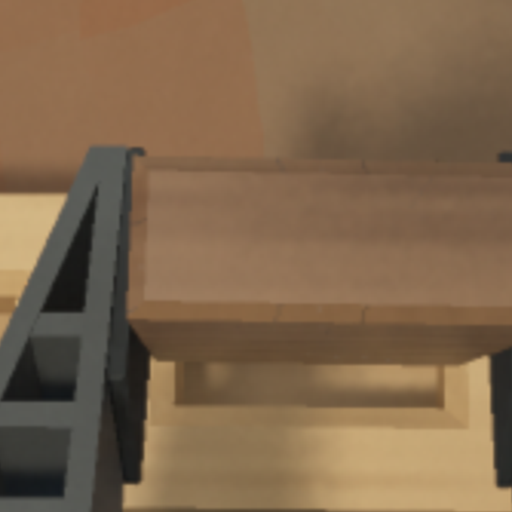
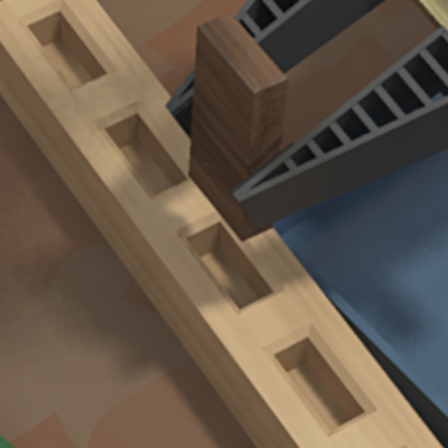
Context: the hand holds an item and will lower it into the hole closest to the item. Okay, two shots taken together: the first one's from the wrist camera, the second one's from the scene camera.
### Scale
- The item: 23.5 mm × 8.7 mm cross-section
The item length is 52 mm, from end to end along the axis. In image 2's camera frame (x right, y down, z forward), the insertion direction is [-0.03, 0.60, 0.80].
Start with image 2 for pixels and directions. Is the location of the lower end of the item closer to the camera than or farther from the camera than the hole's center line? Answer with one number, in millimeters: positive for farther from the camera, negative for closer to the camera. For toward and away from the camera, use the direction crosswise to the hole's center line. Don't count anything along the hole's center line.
-0.1
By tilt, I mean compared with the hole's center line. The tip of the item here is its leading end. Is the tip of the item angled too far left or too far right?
Too far left
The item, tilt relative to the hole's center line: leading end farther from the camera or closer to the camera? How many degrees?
5 deg closer
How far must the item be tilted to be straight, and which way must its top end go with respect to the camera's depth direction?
5 degrees, top end toward the camera
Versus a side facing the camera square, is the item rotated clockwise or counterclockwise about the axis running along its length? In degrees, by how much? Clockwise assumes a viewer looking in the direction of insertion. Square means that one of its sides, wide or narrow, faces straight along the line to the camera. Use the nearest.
35 deg counterclockwise
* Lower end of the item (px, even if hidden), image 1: (307, 308)
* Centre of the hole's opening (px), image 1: (310, 349)
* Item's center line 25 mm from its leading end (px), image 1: (324, 281)
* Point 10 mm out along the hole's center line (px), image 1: (309, 333)
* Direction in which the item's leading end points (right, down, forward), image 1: [-0.05, 0.26, 0.96]
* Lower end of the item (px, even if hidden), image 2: (230, 204)
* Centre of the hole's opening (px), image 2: (229, 260)
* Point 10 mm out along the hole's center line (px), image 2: (229, 236)
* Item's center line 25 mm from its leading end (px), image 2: (236, 131)
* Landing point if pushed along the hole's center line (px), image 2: (229, 260)
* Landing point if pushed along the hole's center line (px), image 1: (309, 349)
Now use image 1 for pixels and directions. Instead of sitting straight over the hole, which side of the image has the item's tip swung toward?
Left
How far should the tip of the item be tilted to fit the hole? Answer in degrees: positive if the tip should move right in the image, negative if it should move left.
+3°
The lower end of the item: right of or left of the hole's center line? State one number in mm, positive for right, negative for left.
-0.1
